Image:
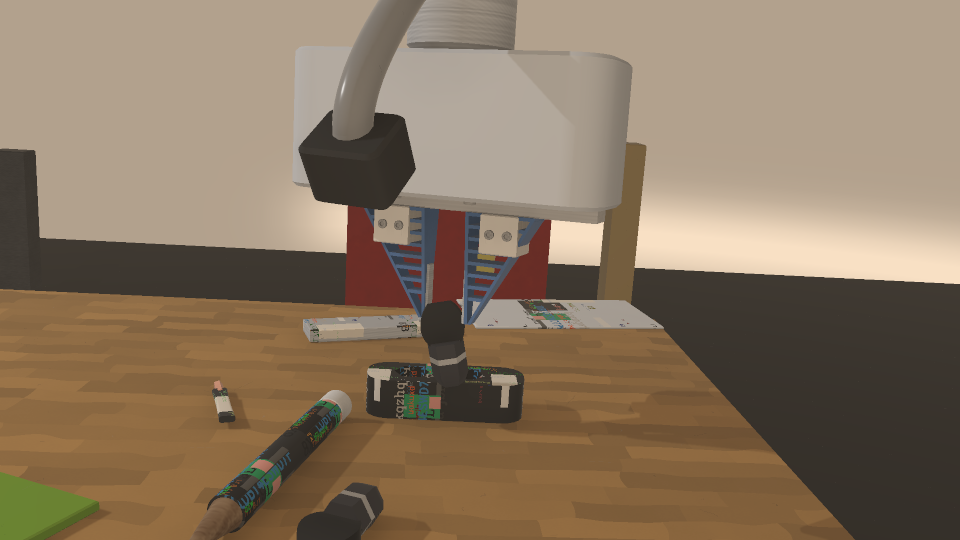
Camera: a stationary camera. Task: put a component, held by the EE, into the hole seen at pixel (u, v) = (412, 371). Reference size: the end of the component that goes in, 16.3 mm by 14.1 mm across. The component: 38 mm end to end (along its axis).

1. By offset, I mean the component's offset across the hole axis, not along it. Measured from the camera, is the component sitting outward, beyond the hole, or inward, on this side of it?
Inward
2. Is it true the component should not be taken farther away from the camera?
No
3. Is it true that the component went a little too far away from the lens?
No
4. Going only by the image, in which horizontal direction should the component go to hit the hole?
Leftward
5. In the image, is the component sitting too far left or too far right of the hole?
Right
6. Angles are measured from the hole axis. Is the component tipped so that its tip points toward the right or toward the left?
Its tip points toward the right.
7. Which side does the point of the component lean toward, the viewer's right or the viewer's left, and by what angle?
The viewer's right, 12°
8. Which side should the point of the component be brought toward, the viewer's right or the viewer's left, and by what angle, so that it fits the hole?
The viewer's left, 12°
